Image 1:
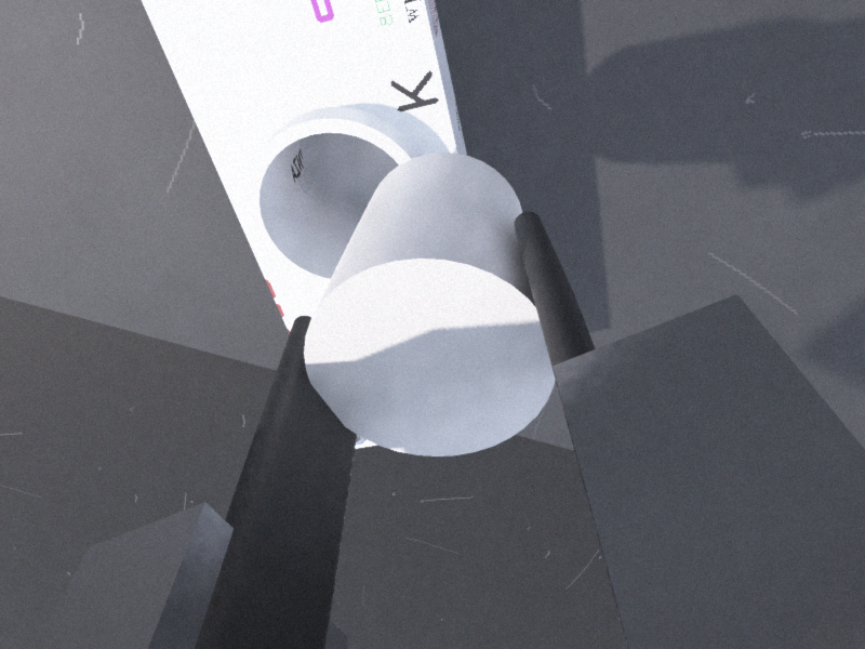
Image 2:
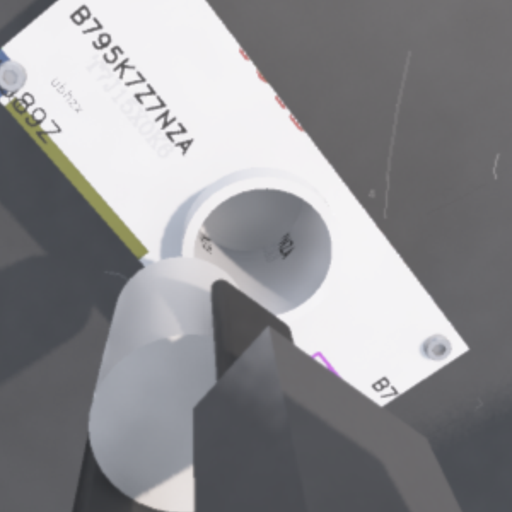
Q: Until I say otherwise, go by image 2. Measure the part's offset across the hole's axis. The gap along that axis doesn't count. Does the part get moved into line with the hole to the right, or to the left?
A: right
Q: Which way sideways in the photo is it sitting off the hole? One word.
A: left
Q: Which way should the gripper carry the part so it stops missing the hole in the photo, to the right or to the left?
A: It should carry it to the right.
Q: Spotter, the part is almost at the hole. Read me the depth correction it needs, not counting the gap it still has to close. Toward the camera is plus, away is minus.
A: +7.2 mm
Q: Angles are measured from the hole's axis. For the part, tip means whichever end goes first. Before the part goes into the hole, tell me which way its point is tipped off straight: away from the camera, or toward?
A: Away
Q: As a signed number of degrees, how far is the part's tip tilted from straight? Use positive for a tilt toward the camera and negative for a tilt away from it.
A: -2°
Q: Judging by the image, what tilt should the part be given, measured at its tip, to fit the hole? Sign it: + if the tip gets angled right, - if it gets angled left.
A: 2°
